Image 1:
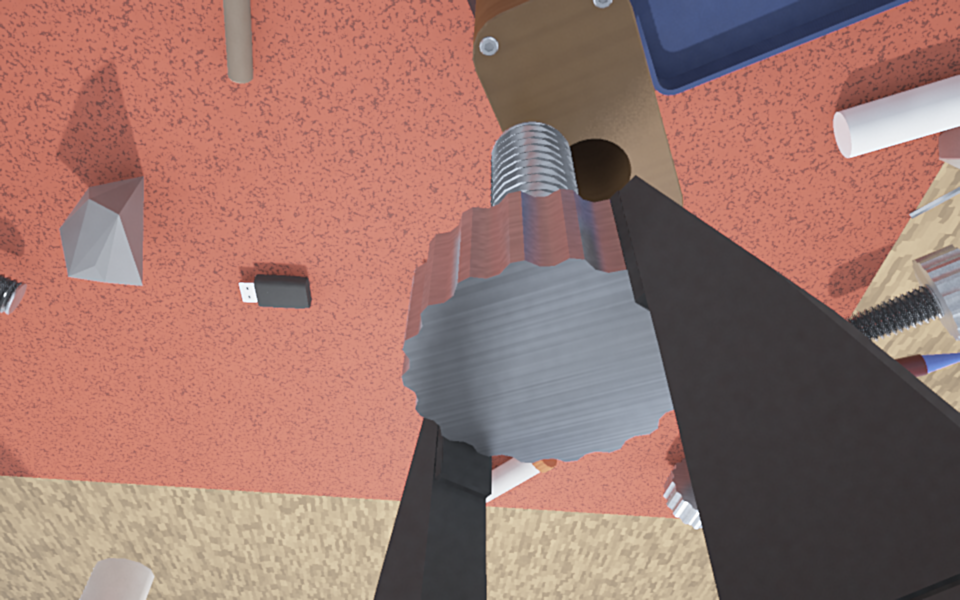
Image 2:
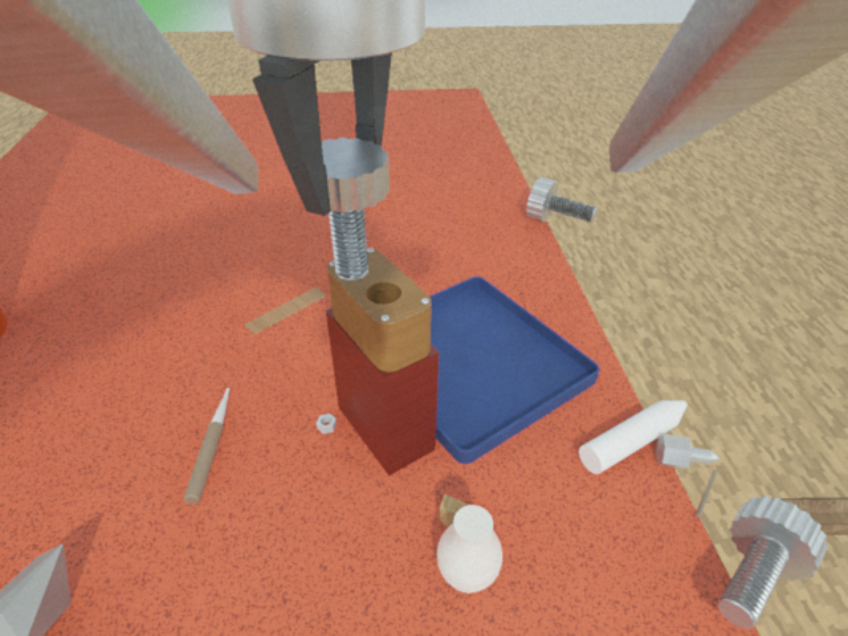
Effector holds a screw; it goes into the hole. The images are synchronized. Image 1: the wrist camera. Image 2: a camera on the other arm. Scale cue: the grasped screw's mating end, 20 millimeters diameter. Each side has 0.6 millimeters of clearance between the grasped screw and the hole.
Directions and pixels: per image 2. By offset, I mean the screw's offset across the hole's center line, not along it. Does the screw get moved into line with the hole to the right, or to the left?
right
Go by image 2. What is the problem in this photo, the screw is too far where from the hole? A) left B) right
A
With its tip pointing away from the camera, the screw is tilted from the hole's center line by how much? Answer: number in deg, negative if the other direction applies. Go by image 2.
0.0
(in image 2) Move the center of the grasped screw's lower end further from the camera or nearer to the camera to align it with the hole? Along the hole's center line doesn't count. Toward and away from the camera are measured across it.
Nearer
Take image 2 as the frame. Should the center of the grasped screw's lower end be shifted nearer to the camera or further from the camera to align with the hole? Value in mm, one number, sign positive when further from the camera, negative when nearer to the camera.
-9
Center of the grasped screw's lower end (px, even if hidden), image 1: x=530, y=157
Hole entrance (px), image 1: x=591, y=174
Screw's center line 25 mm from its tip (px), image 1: x=535, y=213
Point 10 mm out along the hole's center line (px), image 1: x=595, y=194
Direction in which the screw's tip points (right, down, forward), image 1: [0.02, -0.65, 0.76]
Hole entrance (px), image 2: x=383, y=293
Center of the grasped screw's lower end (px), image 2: x=352, y=271
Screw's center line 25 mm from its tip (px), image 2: x=348, y=235
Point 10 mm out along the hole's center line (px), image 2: x=383, y=279
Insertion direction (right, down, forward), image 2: [-0.01, 0.76, 0.65]
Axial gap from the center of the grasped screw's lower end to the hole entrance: 10 mm
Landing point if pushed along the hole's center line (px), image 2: x=353, y=285
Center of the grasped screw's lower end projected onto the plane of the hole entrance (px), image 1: x=528, y=137
